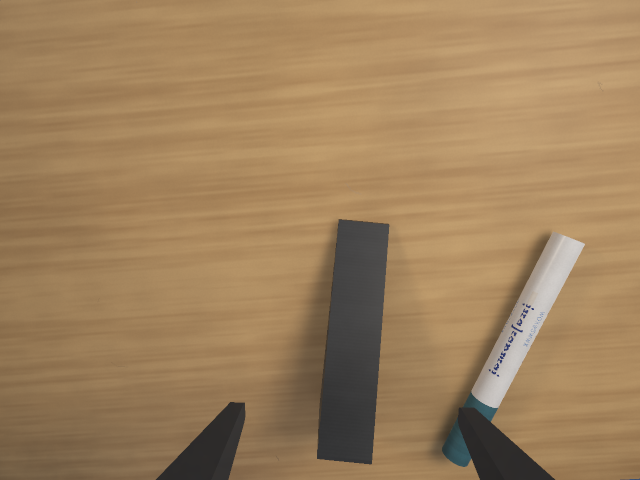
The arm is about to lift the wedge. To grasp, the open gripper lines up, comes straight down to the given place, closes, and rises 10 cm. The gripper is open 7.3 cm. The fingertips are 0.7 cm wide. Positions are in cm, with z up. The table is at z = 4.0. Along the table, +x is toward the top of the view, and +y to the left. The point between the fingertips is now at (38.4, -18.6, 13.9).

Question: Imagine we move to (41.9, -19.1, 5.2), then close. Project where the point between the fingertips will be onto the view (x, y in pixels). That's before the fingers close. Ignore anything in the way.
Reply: (354, 253)

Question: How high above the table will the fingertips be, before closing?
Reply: 1.2 cm

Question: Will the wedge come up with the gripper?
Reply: No.
